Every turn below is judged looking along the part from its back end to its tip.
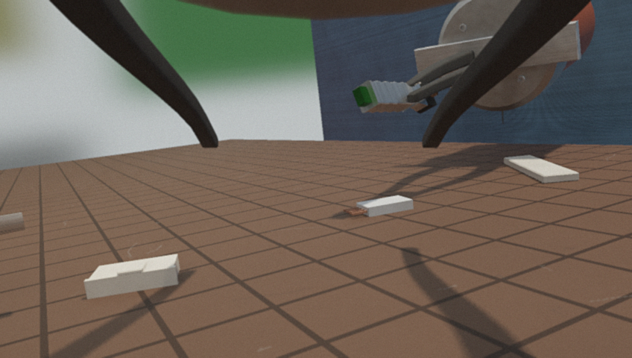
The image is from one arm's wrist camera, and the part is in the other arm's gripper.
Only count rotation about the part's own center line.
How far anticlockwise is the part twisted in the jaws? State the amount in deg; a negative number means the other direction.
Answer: -22
